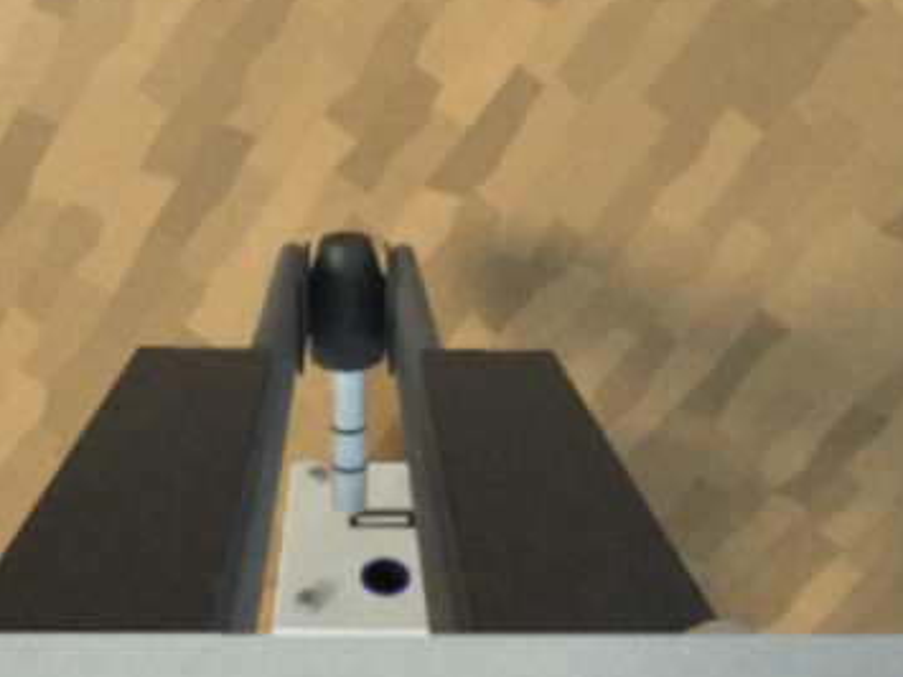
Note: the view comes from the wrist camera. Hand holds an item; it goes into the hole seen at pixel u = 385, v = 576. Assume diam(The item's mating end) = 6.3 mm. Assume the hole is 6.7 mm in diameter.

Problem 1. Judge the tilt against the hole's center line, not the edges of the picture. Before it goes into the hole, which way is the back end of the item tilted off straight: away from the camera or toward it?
The back end is tilted 2° away from the camera.
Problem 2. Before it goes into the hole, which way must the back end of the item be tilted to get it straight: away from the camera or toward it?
The back end must be tilted 2° toward the camera.
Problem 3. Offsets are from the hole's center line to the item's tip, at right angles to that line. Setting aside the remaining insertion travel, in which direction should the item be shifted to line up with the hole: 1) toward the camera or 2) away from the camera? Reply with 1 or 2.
1
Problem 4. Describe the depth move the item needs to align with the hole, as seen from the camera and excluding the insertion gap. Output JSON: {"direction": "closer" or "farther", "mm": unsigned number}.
{"direction": "closer", "mm": 8.8}
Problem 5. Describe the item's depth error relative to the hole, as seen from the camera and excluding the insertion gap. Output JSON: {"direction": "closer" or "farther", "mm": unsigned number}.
{"direction": "farther", "mm": 8.8}
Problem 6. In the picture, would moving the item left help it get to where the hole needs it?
No
